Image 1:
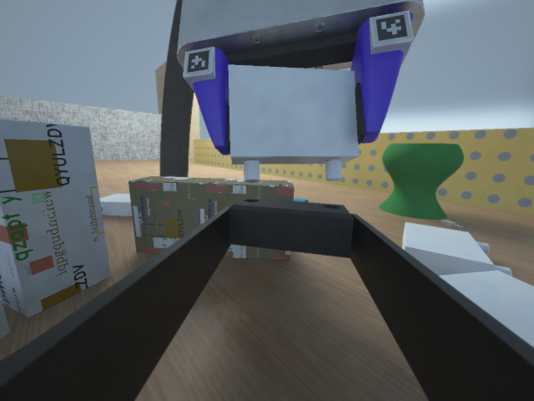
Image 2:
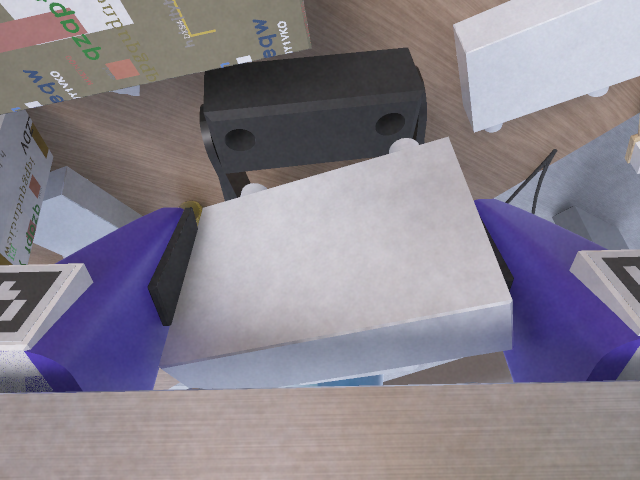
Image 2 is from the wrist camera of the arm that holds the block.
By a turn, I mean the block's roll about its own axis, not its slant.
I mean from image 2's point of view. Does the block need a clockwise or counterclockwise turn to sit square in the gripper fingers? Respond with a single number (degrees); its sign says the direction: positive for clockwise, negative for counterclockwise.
18
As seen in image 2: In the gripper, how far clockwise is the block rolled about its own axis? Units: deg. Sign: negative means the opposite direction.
-18
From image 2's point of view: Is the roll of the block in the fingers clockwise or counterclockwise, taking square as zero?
Counterclockwise
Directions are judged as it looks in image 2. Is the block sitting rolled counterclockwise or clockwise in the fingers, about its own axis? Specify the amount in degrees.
18° counterclockwise
